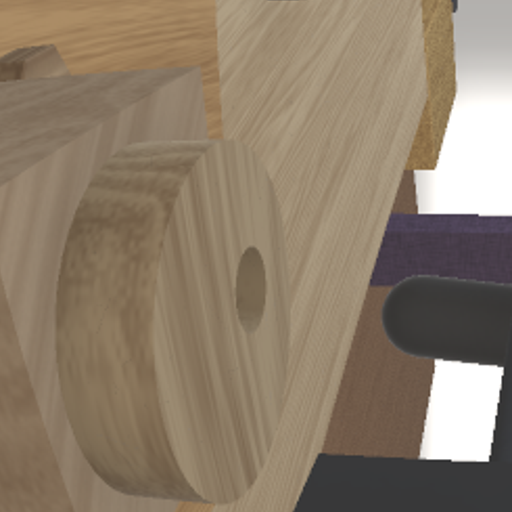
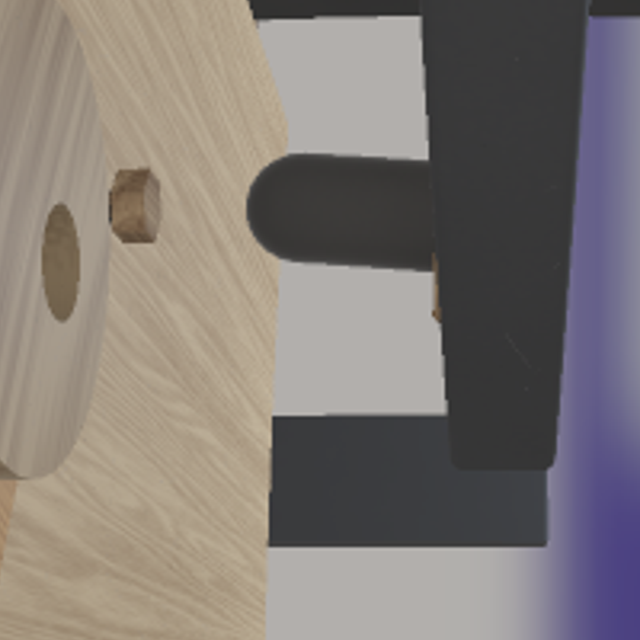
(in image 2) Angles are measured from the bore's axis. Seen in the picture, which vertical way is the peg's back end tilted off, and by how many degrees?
Down, 5°

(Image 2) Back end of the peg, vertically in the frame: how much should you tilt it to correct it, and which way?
5°, up

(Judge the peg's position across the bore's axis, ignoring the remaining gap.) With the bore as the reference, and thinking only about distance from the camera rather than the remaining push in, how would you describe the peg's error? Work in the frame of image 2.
Closer to the camera than the target

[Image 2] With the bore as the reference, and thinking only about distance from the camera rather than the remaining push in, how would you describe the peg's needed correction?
Further from the camera

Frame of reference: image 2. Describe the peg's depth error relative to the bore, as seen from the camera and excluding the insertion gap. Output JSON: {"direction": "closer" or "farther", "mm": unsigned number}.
{"direction": "closer", "mm": 6.5}

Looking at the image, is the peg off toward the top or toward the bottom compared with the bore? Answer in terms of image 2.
It's off toward the top of the image.

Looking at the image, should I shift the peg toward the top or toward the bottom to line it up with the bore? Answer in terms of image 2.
Shift it toward the bottom of the image.

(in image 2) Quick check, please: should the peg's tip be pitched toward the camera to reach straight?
Yes

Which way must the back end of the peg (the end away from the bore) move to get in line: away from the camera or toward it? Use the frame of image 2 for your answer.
Away from the camera

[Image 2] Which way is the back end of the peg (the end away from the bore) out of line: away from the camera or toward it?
Toward it
